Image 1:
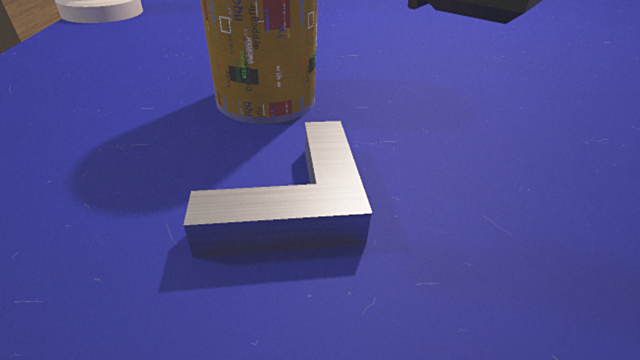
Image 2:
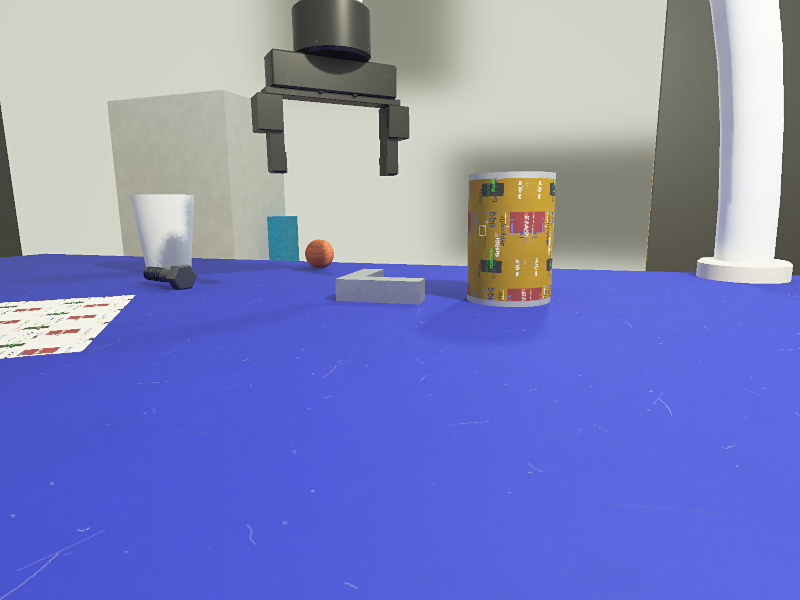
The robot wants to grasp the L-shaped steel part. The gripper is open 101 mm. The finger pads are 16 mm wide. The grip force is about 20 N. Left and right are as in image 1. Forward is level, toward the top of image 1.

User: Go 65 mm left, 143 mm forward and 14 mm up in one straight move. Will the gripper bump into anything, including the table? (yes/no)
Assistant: no
